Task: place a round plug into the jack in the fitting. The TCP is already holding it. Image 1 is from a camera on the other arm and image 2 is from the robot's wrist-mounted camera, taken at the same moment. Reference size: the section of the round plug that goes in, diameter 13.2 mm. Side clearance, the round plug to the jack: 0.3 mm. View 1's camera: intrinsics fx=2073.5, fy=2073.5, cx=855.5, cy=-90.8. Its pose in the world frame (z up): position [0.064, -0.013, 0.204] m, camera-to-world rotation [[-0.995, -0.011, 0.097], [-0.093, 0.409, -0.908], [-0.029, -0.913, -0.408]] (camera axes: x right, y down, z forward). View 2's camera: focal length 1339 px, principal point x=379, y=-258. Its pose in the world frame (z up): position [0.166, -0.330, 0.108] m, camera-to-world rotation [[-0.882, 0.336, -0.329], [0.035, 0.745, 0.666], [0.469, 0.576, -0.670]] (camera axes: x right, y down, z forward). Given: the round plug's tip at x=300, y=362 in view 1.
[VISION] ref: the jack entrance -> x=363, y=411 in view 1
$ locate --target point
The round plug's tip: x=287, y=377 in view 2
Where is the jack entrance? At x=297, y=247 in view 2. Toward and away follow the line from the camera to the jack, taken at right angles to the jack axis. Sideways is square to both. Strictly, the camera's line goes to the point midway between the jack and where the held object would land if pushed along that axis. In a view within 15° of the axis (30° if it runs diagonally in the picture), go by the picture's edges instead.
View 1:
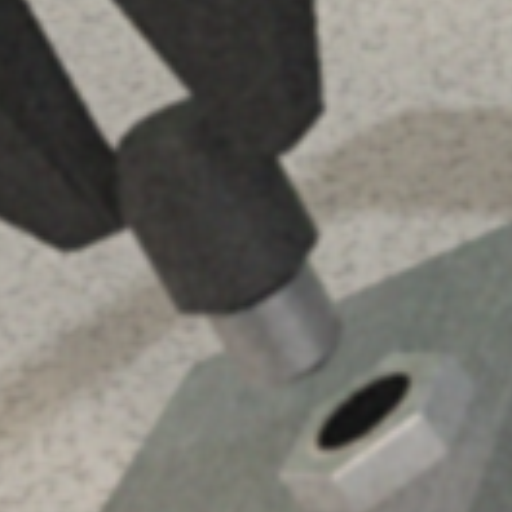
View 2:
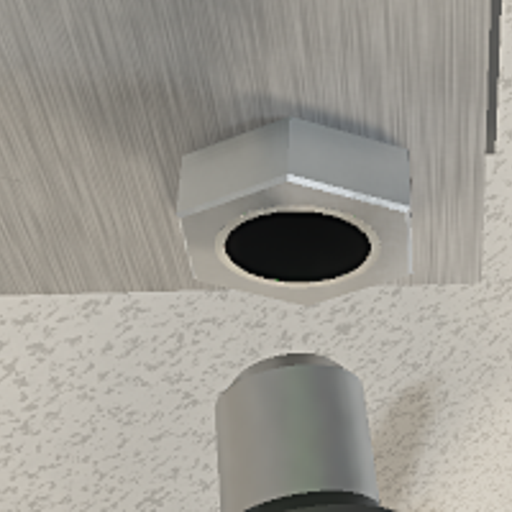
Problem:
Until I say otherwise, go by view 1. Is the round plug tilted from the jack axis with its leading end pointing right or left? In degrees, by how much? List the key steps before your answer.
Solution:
Leading end at x=300, y=362
30 mm back along its center line: x=183, y=154
If it were straight, that would be at x=151, y=167
The difference has a component of 33.5 px right
At about 9.24 px/mm, that's 33.5 / 9.24 = 3.6 mm
Its back end leans asin(3.6 / 30) = 7° that way, so its leading end points left
Final answer: Left, 7°
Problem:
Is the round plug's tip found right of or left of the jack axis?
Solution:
Left
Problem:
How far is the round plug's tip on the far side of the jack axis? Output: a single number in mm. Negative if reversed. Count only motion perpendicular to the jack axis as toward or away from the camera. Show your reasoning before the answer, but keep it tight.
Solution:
View 1: leading end at x=300, y=362, jack at x=363, y=411
View 2: leading end at x=287, y=377, jack at x=297, y=247
Let g be the gap along the axis, d the offset away from view 1's camera, and s the offset to the right in view 1
s ≈ -2.4 mm
In view 1 it looks 9.2 mm out along the axis: 0.93 g + 0.38 d = 9.2
In view 2 it looks 10.8 mm out along the axis: 0.89 g - 0.34 d - 0.31 s = 10.8
Solving: g = 10.6 mm, d = -1.8 mm
Final answer: -1.8
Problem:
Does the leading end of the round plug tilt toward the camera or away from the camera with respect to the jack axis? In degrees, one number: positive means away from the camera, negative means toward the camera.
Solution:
+5
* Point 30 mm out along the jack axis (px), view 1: x=220, y=222
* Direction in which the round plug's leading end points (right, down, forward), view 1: [0.35, 0.87, 0.35]
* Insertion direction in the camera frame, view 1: [0.49, 0.81, 0.32]
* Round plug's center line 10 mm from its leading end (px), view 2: x=299, y=497
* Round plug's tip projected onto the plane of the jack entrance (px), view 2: x=291, y=262
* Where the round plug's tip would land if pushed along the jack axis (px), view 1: x=351, y=428
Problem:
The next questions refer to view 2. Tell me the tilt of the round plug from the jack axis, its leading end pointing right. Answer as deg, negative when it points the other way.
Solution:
-8
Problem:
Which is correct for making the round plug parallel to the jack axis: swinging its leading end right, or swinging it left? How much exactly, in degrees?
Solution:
Right, 8°
